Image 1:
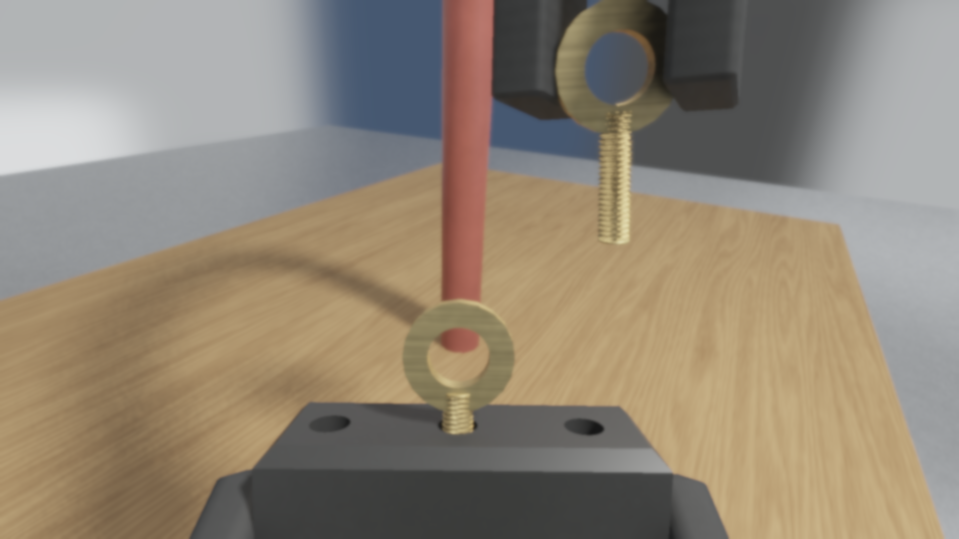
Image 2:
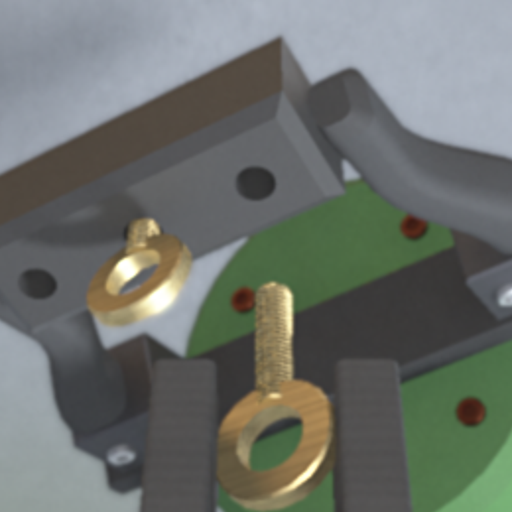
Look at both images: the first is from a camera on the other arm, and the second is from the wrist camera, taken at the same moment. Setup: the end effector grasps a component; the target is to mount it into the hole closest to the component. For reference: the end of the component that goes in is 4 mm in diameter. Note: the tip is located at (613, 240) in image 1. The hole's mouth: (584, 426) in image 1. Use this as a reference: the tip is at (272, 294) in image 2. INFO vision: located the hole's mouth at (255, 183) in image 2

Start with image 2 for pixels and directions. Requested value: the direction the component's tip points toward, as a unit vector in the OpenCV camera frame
[-0.02, -0.77, 0.63]
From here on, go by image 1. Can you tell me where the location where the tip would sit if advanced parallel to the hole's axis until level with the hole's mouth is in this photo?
(603, 426)
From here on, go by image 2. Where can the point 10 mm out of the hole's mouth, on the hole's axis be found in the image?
(254, 229)
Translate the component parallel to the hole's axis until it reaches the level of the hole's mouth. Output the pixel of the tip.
(273, 175)
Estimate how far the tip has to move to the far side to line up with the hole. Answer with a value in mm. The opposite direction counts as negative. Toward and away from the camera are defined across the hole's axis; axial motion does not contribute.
+1.3
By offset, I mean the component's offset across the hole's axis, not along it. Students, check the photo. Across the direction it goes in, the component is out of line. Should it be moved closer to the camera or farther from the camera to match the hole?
Farther
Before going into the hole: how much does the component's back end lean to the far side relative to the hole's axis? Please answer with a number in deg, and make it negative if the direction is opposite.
+12
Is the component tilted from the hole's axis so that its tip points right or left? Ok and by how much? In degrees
left, 1 deg
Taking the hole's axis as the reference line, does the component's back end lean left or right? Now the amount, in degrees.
right, 1 deg
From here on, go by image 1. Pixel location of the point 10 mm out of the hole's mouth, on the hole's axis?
(587, 351)
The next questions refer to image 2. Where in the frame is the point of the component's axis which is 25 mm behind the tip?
(276, 485)
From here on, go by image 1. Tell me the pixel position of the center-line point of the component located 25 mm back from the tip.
(617, 18)
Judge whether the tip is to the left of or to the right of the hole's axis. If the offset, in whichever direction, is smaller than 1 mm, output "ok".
right
